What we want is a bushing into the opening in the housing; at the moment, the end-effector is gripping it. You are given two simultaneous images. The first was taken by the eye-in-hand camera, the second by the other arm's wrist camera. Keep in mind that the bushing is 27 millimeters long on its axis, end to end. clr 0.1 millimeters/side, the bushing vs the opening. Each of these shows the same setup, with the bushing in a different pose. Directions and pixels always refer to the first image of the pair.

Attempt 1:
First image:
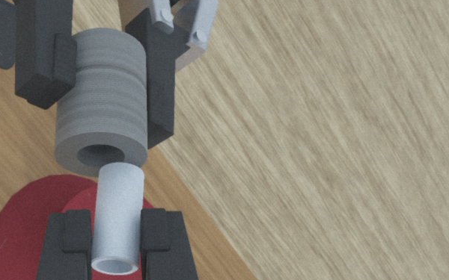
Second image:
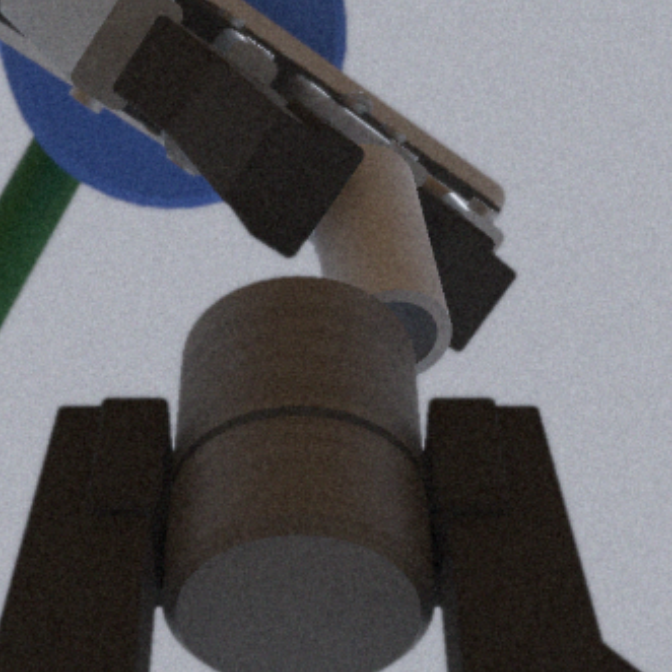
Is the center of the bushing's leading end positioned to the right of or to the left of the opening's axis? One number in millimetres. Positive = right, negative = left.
5.6
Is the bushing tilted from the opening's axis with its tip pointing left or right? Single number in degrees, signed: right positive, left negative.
4
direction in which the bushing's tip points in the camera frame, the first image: [0.07, -0.89, 0.45]

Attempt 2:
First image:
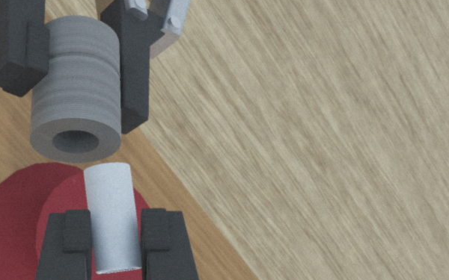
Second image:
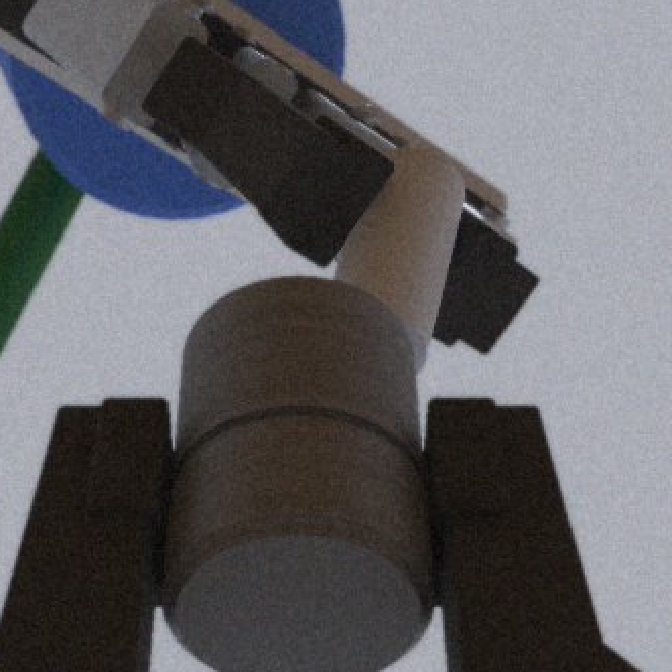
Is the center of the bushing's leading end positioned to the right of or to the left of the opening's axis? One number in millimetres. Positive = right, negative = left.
8.2
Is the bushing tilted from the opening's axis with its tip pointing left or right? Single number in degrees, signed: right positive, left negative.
-7
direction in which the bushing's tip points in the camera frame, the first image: [-0.13, -0.98, 0.15]
